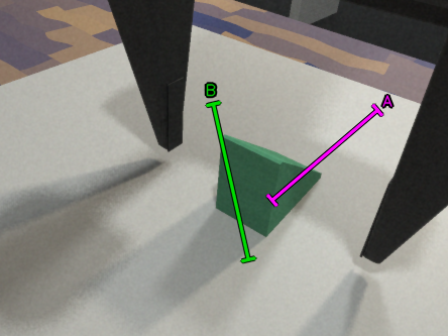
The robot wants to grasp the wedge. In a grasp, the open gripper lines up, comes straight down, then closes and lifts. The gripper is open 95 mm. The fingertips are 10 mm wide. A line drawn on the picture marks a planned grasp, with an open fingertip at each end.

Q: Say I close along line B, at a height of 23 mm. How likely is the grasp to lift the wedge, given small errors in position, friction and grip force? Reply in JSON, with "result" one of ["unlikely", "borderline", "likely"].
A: {"result": "unlikely"}
